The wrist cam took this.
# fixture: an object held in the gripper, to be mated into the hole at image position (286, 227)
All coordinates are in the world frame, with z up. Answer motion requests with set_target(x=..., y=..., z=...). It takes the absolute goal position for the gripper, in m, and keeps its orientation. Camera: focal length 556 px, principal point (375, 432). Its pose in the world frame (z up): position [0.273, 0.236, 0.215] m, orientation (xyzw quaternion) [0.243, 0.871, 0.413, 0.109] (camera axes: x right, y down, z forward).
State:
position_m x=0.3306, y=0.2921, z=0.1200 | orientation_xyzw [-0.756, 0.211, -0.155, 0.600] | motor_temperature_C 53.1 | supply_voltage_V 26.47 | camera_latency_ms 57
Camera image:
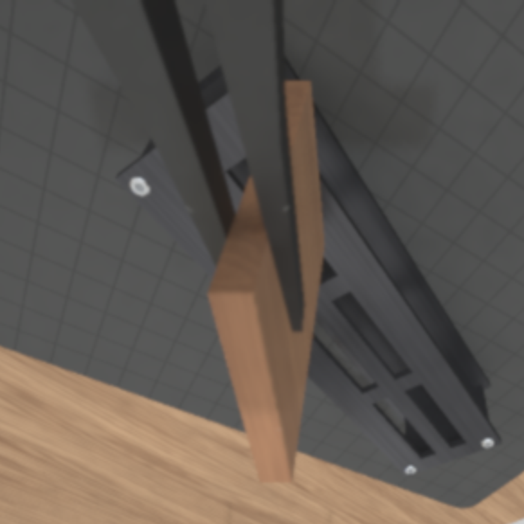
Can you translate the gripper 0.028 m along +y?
set_target(x=0.3306, y=0.3201, z=0.1200)
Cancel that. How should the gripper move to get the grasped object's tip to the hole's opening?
set_target(x=0.3497, y=0.3058, z=0.1143)
